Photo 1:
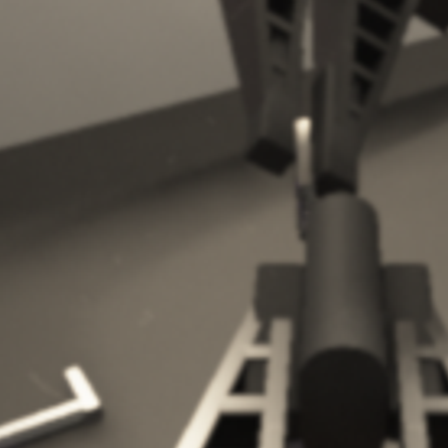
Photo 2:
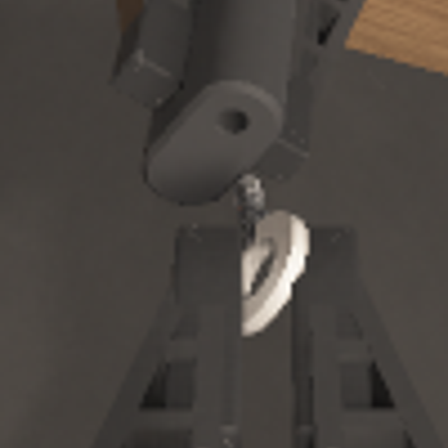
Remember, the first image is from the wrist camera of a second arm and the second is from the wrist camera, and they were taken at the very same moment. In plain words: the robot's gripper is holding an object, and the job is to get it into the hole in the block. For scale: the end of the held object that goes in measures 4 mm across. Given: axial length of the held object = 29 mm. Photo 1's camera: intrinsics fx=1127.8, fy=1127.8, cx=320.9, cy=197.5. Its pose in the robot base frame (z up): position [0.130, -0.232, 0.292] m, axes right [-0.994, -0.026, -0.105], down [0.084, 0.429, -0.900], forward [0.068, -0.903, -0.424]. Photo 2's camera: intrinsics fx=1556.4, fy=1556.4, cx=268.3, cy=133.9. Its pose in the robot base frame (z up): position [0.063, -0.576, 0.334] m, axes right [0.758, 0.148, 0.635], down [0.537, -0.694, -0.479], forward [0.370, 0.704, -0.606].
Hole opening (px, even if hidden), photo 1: x=344, y=220
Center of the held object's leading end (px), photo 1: x=308, y=236
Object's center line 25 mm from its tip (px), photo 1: x=303, y=148
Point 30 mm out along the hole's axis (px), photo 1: x=344, y=142
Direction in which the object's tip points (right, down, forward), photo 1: [0.05, 0.71, -0.70]
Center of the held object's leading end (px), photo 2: x=247, y=188
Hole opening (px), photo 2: x=232, y=121
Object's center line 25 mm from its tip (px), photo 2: x=266, y=291
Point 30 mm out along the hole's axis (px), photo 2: x=210, y=270
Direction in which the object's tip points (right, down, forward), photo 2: [-0.11, -0.51, 0.86]
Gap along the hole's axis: 3.7 mm
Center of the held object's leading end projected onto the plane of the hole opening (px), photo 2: x=249, y=171
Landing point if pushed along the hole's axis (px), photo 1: x=307, y=247

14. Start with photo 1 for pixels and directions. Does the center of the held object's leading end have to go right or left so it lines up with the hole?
Right

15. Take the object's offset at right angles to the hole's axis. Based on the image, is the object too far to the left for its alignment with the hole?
Yes

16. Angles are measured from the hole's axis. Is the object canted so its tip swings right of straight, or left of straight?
Right

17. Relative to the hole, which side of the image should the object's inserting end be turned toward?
Left

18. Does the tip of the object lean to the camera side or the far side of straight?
It leans to the far side, by 13°.

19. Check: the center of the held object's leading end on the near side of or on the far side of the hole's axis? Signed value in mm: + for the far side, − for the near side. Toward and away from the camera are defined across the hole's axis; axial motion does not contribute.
6.2
